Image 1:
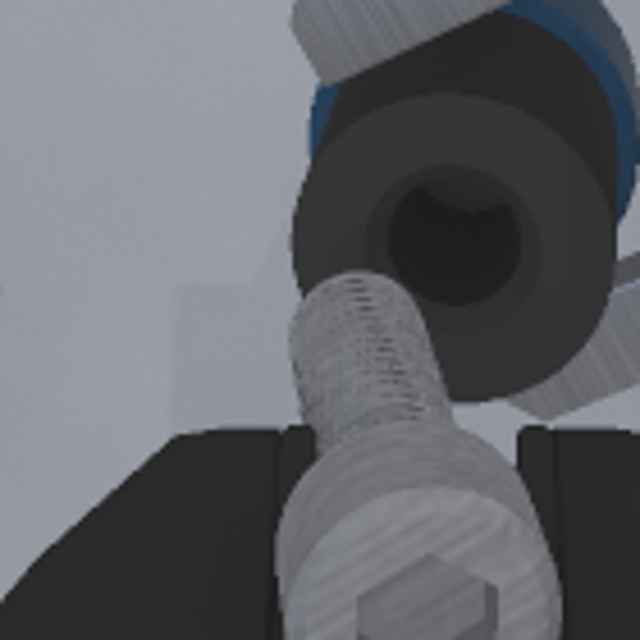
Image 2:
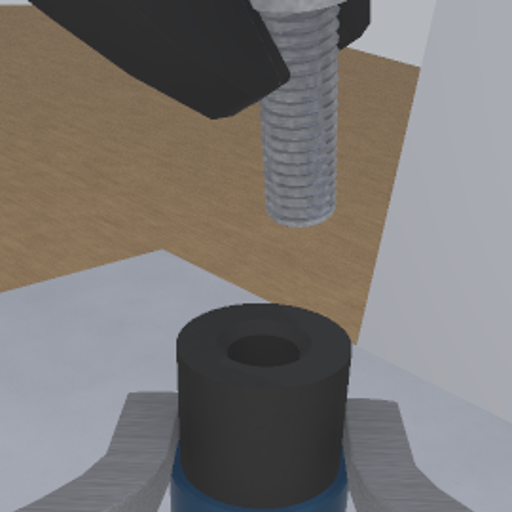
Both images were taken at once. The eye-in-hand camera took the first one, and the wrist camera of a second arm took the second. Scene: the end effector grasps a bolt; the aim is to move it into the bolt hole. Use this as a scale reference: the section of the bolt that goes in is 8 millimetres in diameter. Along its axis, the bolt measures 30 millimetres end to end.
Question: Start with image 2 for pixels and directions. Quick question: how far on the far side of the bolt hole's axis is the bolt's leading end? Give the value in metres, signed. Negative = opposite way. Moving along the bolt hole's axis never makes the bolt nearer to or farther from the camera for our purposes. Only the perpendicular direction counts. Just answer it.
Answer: 0.0030
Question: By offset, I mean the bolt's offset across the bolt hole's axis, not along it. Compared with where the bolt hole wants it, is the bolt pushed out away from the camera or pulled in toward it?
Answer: Pushed out
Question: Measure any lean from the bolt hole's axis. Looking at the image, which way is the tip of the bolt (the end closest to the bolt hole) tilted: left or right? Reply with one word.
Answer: right
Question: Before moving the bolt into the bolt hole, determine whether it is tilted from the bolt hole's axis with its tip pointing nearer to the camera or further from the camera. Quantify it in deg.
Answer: further, 13°
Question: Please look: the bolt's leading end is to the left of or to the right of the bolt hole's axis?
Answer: right
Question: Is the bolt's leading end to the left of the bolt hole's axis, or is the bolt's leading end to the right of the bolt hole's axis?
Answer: right
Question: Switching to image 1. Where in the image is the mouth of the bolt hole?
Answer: (452, 250)
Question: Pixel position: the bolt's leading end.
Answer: (356, 334)
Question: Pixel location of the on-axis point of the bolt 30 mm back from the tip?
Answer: (426, 627)
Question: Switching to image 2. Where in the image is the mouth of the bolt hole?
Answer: (264, 342)
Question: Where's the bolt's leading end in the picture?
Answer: (300, 208)
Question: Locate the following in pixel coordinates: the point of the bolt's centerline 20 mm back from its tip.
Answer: (296, 20)
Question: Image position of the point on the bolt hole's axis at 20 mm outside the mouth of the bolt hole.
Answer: (270, 174)
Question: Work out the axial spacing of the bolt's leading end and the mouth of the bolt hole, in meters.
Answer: 0.0153 m
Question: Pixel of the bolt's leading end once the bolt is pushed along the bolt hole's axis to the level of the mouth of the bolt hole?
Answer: (293, 331)
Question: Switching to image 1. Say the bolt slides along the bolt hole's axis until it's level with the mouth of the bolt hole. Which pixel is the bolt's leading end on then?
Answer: (386, 223)
